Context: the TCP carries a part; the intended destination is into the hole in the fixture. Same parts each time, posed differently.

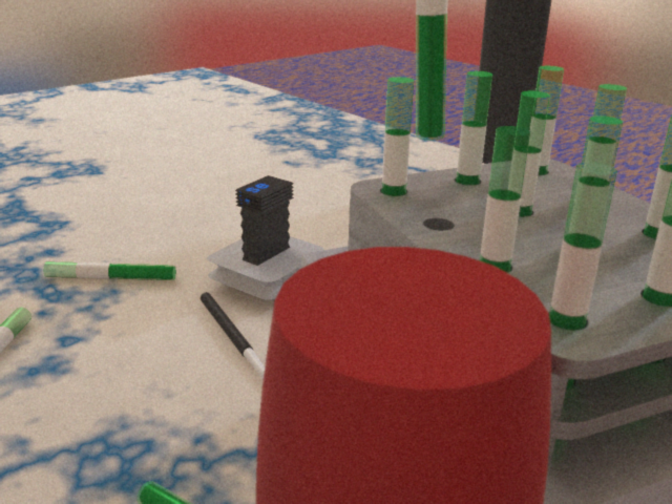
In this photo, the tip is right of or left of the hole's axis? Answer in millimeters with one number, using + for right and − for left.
-5.3
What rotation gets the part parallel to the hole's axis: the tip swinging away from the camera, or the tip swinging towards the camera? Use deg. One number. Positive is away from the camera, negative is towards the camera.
1.2
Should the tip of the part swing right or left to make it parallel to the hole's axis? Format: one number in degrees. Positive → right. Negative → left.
-4.1
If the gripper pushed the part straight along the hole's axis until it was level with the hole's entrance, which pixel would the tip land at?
(423, 222)
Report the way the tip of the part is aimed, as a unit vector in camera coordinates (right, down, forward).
[0.04, 0.91, 0.41]

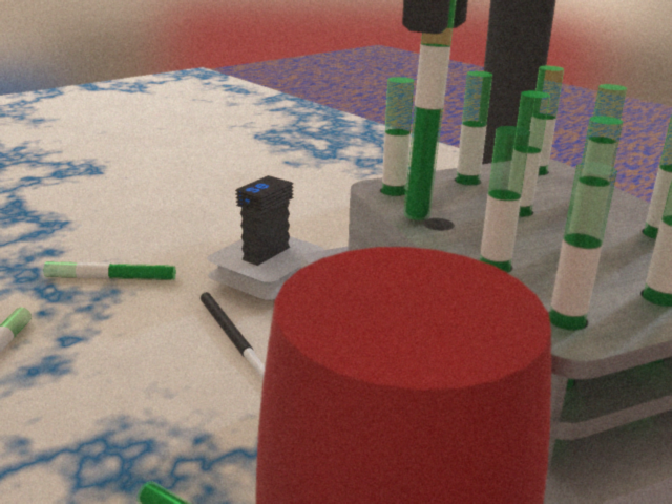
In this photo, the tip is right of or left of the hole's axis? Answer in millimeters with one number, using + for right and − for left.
-7.7
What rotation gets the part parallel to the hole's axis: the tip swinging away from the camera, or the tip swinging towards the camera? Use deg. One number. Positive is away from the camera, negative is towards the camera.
3.5
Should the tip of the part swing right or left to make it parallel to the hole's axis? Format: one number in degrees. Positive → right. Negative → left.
1.7
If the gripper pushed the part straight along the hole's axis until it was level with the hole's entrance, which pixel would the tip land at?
(416, 218)
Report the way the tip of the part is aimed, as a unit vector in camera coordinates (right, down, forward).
[-0.06, 0.92, 0.39]

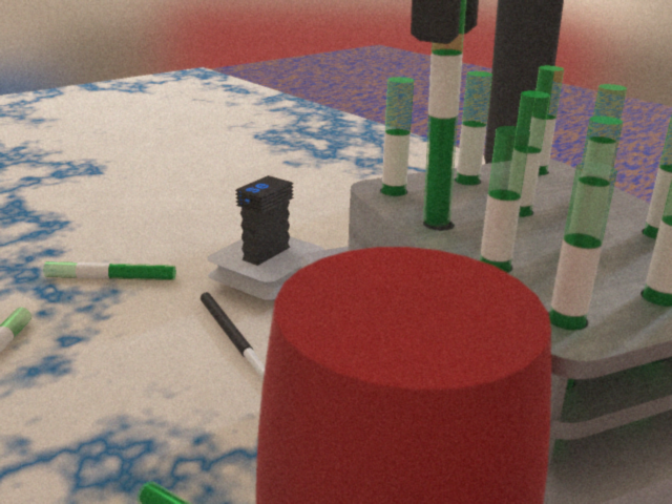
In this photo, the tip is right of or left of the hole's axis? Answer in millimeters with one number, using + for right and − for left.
-0.8
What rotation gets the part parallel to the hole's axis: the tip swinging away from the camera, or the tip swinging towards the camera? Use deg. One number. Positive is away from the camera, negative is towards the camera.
-3.8
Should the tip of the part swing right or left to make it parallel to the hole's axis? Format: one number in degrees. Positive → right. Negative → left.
-1.6
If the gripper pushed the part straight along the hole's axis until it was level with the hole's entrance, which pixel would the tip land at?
(436, 221)
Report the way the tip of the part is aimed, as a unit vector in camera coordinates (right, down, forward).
[0.02, 0.87, 0.50]

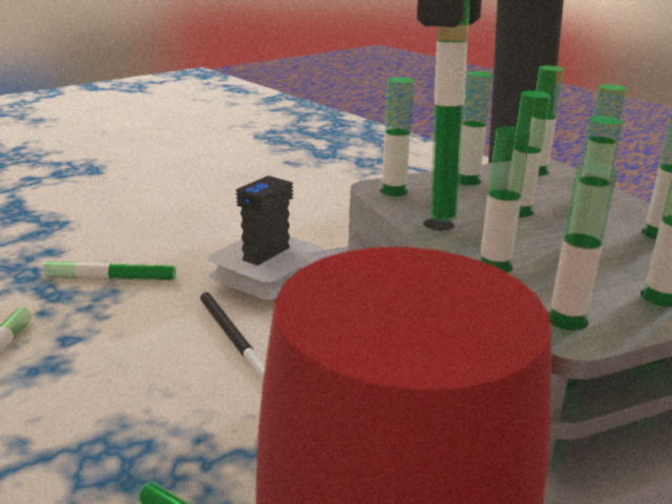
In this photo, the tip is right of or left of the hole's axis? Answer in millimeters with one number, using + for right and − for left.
1.5
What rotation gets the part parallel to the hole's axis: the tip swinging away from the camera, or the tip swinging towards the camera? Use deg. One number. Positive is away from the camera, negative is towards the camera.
5.4
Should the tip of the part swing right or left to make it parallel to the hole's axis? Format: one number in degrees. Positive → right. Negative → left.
-2.7
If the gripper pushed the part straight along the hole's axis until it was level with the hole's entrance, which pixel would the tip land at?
(443, 225)
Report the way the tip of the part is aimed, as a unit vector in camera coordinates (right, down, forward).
[0.01, 0.94, 0.35]

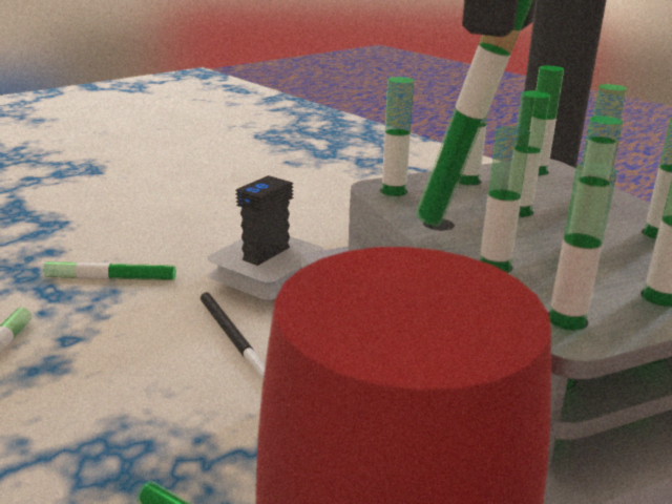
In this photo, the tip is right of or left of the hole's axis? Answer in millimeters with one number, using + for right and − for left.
-3.4
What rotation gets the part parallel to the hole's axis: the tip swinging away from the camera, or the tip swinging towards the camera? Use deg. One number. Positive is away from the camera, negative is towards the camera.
-5.5
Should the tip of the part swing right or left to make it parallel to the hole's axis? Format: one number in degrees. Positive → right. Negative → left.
14.4
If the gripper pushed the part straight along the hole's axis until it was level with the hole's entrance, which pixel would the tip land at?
(427, 236)
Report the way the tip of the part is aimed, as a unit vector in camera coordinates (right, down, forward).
[-0.25, 0.80, 0.54]

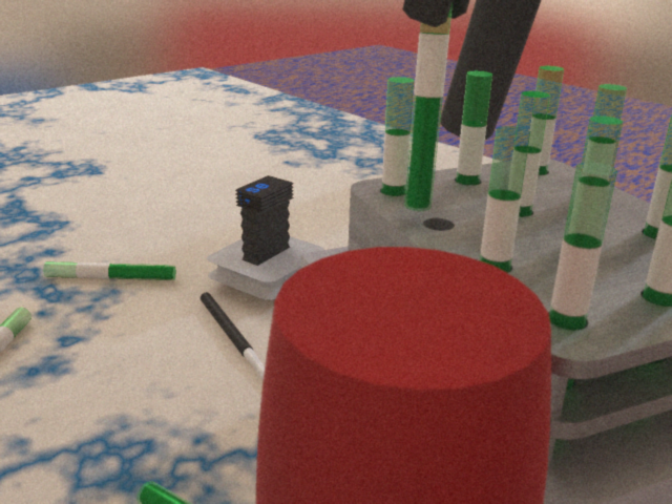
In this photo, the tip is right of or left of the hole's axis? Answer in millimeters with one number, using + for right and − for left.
-7.6
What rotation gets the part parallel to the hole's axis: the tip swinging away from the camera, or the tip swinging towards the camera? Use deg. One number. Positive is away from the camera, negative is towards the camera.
5.7
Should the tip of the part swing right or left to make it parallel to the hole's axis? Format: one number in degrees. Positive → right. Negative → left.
0.8
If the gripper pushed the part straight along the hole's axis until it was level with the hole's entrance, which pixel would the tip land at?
(416, 219)
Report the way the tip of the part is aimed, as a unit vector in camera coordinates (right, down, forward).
[-0.05, 0.93, 0.35]

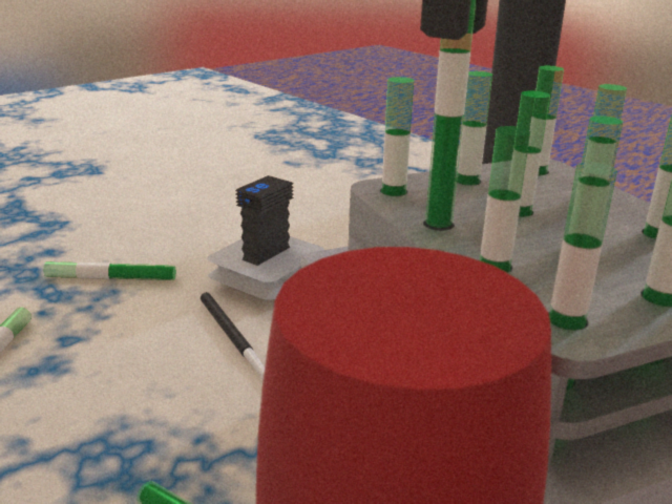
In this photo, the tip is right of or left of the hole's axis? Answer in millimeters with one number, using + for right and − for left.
0.0
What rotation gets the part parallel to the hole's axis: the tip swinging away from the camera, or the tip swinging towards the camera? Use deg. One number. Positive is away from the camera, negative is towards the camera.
0.0
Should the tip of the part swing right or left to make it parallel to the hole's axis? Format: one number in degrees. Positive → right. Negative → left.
0.0
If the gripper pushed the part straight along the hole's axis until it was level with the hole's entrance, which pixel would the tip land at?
(438, 224)
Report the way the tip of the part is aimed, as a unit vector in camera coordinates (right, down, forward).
[-0.02, 0.90, 0.44]

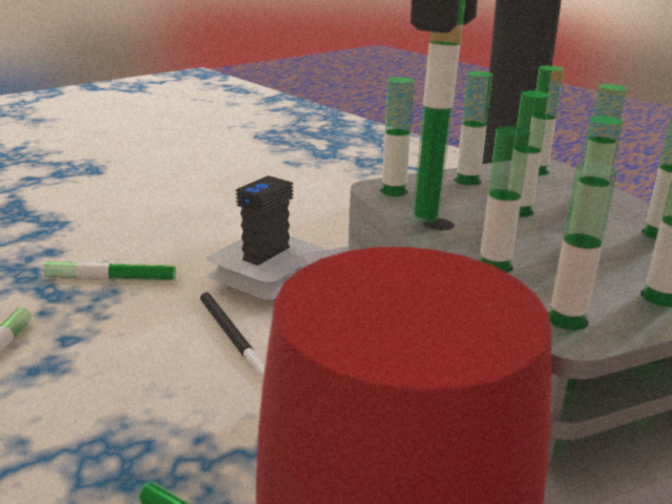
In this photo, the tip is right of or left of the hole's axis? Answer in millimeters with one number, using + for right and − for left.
-4.6
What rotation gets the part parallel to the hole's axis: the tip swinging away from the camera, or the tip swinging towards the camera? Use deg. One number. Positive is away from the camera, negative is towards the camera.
3.0
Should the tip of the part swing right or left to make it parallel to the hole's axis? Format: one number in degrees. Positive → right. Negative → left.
1.3
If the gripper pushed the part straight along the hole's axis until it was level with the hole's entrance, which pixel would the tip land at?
(425, 224)
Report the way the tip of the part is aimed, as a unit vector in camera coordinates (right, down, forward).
[-0.05, 0.92, 0.40]
